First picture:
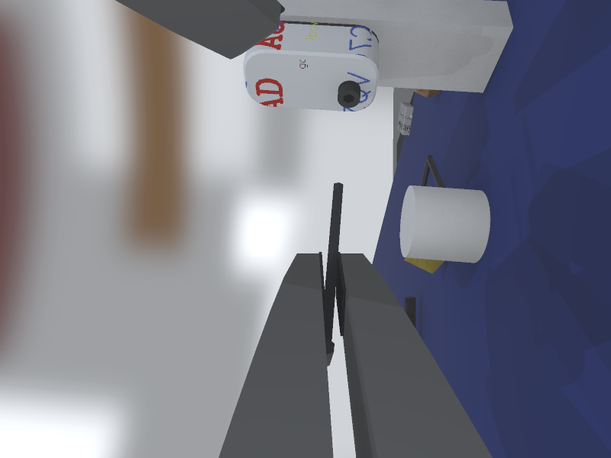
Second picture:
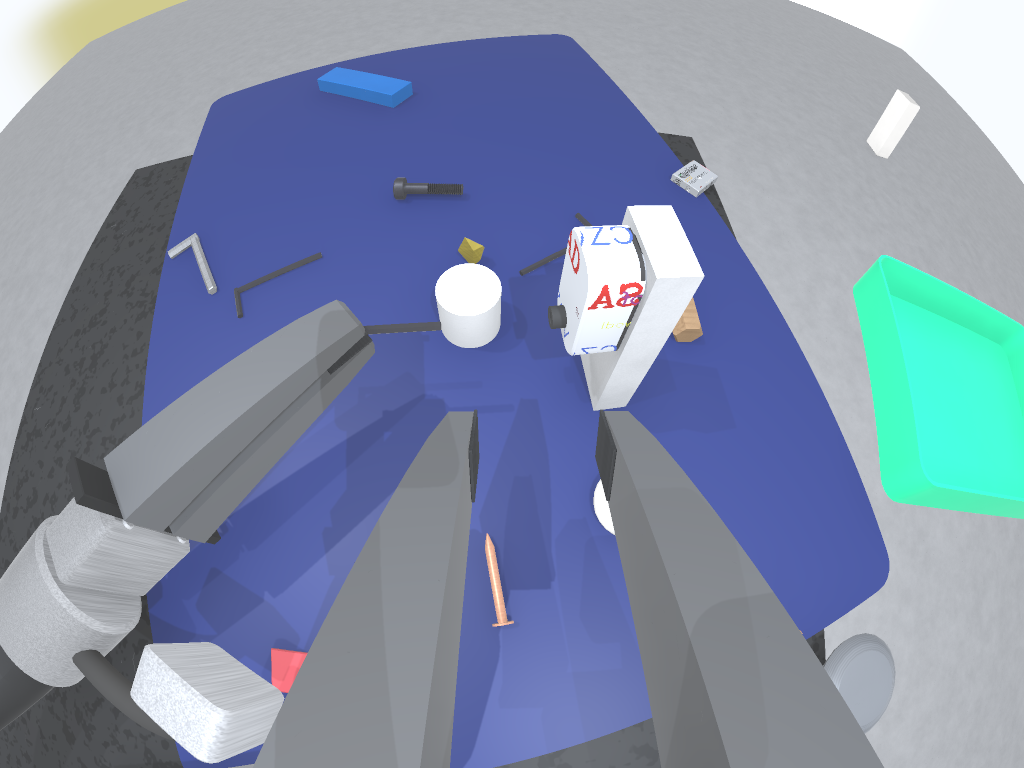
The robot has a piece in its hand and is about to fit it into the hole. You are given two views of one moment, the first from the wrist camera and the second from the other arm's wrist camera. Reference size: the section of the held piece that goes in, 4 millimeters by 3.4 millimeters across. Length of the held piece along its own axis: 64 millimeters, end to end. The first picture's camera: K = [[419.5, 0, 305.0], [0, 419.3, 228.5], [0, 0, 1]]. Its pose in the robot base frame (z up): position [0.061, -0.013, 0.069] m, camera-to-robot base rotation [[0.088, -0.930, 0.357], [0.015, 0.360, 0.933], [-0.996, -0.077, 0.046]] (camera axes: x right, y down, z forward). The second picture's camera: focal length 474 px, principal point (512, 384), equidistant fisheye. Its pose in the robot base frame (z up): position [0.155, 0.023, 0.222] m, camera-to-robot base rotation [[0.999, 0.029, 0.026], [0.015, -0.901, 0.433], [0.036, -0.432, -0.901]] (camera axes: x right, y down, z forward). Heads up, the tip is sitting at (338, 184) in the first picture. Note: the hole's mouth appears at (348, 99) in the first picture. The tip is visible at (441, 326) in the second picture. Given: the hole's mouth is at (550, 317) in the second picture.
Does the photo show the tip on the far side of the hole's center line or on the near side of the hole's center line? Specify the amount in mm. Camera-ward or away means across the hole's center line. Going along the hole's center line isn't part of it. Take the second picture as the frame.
1.7 mm to the near side
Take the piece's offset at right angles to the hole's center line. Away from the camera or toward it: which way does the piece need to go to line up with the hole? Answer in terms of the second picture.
away
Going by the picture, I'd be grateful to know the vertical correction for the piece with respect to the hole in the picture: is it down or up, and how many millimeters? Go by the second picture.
Down, 1.3 mm
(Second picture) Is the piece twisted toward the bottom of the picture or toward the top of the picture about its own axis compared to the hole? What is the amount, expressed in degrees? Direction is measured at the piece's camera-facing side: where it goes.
0°
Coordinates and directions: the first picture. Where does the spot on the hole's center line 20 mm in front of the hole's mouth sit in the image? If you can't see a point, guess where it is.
(346, 135)
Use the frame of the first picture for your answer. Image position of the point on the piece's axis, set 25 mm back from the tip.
(333, 248)
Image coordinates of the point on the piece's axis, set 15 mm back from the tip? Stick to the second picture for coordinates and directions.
(403, 328)
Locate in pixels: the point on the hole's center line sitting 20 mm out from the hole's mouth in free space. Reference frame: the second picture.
(501, 322)
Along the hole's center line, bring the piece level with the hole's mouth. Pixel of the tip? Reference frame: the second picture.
(550, 314)
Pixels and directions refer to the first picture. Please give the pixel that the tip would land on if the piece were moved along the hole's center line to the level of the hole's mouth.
(343, 99)
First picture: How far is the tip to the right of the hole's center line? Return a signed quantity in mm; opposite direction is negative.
-2.1
